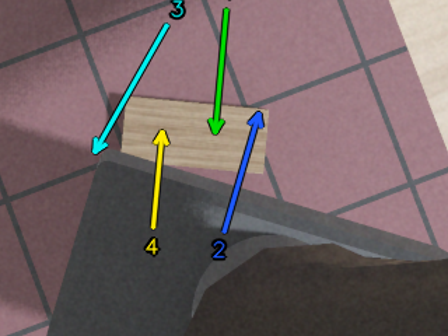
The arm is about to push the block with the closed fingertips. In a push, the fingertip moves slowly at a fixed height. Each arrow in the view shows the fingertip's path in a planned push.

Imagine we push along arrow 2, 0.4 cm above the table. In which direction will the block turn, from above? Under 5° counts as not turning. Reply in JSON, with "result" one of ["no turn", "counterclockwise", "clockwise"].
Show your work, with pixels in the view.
The push goes from (224, 231) to (258, 114).
In the view, it goes mostly up.
The center of mass is at (193, 134).
The push's line passes right of the center of mass.
Pushing up, right of the center of mass, turns it counterclockwise.
Answer: {"result": "counterclockwise"}
